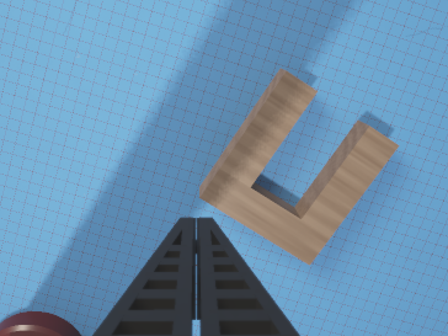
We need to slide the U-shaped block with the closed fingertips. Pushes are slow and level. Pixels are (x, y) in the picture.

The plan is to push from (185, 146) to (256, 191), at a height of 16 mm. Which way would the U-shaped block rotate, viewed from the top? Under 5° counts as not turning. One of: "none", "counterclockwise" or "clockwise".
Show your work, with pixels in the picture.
In the picture, it goes mostly right.
The center of mass is at (289, 174).
The push's line passes below the center of mass.
Pushing right, below the center of mass, turns it counterclockwise.
Answer: counterclockwise
